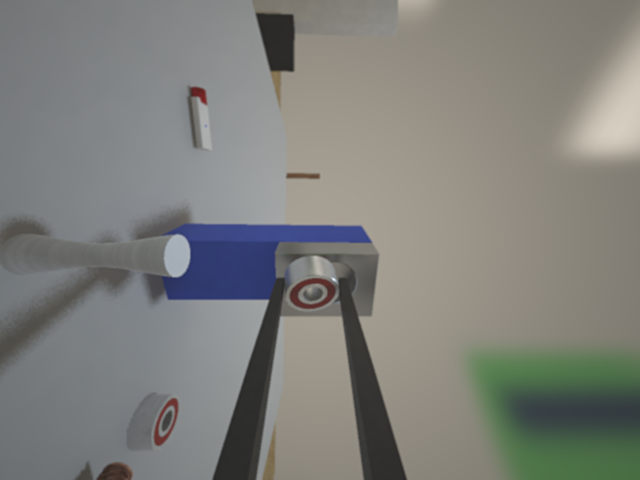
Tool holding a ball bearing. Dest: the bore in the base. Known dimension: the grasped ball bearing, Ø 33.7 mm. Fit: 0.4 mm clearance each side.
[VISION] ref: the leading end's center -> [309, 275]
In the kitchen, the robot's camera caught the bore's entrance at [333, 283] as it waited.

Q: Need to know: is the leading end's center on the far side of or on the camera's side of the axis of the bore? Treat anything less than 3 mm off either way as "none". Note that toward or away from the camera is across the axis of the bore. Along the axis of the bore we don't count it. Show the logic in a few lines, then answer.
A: Leading end at [309, 275], bore at [333, 283]
Gap along the axis ≈ 12.0 mm
Pushed straight in, it lands at [310, 266]
Its miss has a component of 17.9 px towards the camera
Scale that way ≈ 1.2 px/mm
Offset = 17.9 / 1.2 = 14.9 mm
Answer: Camera's side
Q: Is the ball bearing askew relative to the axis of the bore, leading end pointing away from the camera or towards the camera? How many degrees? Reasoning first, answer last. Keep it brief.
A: If it were straight, the ball bearing would be seen about 29° from end-on
It's seen about 46° from end-on
Its back end leans 46 - 29 = 17° away from the camera, so its leading end points towards the camera
Answer: Towards, 17 deg
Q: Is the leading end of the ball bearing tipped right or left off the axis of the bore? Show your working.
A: Leading end at [309, 275]
10 mm back along its center line: [311, 286]
If it were straight, that would be at [309, 283]
The difference has a component of 2.1 px right
At about 1.58 px/mm, that's 2.1 / 1.58 = 1.3 mm
Its back end leans asin(1.3 / 10) = 7° that way, so its leading end points left
Answer: Left
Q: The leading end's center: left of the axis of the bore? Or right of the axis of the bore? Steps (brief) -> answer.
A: Leading end at [309, 275], bore at [333, 283]
Gap along the axis ≈ 12.0 mm
Pushed straight in, it lands at [310, 266]
Its miss has a component of 22.5 px left
Scale that way ≈ 1.36 px/mm
Offset = 22.5 / 1.36 = 16.5 mm
Answer: Left
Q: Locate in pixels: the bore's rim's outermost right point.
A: [356, 282]
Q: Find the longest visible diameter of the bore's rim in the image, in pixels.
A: 46 px
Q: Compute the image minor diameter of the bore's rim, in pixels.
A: 40 px
